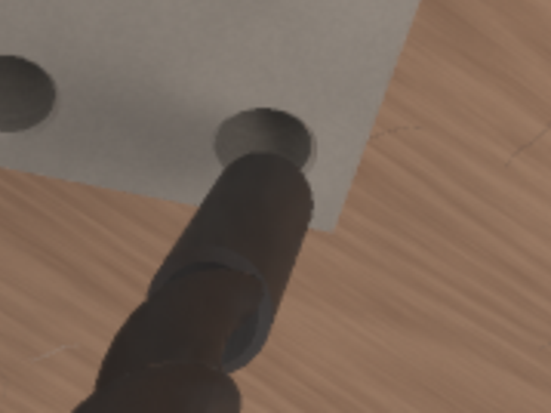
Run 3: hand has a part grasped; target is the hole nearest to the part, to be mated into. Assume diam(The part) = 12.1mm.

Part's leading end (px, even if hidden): (263, 201)
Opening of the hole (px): (263, 150)
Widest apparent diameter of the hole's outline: 97 px
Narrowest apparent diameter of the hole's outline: 75 px
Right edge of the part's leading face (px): (303, 201)
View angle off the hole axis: 41.5 deg
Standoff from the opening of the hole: 14.8 mm
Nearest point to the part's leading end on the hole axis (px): (263, 233)
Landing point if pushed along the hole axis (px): (262, 118)
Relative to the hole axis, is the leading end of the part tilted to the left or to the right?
Right
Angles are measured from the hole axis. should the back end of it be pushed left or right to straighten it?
right
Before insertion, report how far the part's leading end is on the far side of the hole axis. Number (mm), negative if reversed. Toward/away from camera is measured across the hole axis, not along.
-5.1
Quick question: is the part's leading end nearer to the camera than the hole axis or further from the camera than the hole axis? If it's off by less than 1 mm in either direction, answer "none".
Nearer
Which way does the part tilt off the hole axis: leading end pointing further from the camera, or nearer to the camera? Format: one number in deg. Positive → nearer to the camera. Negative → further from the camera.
-31.9
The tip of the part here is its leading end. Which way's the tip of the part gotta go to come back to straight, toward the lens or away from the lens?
Toward
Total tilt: 32.4 deg
